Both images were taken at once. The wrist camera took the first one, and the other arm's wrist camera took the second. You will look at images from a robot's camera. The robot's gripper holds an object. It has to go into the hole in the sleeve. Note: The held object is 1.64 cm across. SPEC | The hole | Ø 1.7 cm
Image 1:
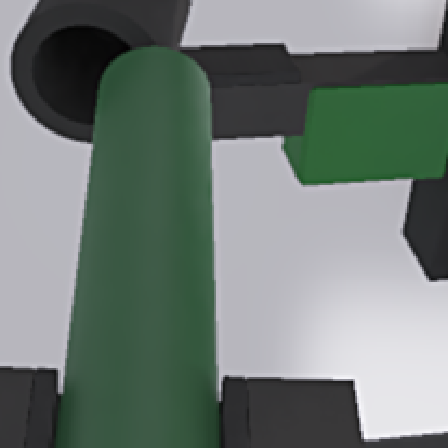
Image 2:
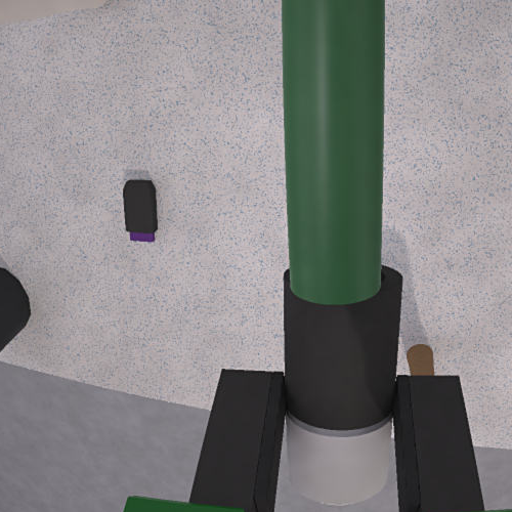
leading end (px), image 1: (154, 95)
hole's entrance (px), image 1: (87, 76)
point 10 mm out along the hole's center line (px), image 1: (72, 109)
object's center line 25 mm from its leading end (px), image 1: (149, 197)
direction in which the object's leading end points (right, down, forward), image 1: [0.04, -0.58, 0.81]
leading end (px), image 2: (335, 284)
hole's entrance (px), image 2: (343, 274)
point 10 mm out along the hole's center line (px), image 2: (344, 225)
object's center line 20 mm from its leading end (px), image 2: (334, 175)
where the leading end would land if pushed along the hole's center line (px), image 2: (335, 290)
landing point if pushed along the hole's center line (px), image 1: (155, 91)
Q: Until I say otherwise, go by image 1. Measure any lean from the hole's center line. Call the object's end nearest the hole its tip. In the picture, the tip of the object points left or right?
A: left
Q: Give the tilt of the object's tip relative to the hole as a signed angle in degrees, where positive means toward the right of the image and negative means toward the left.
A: -7.6°
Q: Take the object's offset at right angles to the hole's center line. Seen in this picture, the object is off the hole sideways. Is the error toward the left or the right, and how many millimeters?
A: Toward the right, 10 mm
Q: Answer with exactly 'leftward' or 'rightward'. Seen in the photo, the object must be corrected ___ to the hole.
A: leftward
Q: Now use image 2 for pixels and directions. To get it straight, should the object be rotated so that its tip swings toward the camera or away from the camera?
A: Toward the camera
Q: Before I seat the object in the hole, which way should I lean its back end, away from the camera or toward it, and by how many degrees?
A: Away from the camera, by 7.3 degrees.
